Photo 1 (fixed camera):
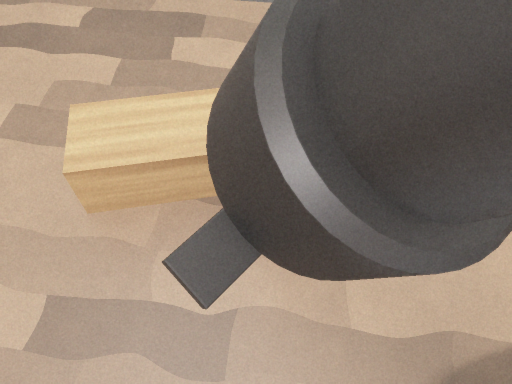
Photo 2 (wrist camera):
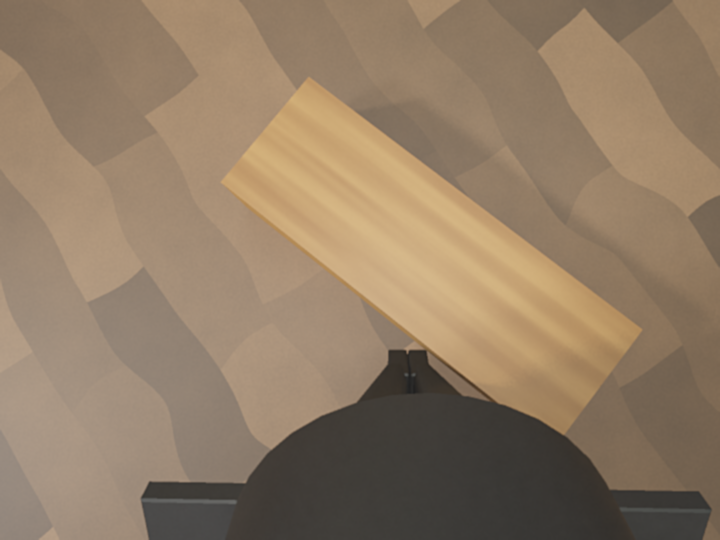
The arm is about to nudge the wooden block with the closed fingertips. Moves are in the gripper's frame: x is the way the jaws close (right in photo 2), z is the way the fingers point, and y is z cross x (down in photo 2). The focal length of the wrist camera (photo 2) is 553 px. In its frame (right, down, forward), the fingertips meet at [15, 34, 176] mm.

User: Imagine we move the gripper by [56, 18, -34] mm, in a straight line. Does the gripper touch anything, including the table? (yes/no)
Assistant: yes
